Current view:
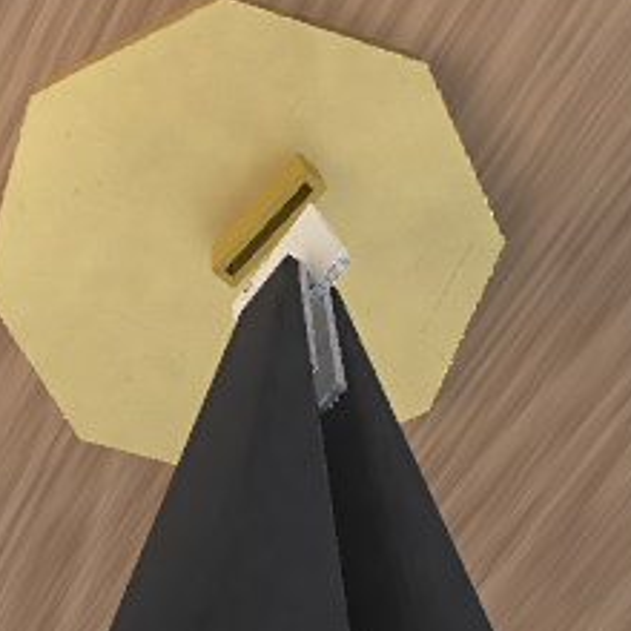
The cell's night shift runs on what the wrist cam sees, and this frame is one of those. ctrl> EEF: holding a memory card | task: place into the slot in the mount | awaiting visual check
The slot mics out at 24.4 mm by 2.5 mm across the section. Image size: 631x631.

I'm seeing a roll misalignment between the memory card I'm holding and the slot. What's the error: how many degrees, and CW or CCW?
4° CCW
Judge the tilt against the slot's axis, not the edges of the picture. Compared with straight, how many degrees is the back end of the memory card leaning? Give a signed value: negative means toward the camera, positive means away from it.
-6°
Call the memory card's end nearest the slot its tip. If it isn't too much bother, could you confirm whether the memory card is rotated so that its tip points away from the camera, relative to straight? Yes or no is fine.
Yes
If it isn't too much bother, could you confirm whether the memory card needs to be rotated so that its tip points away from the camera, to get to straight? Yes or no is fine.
No
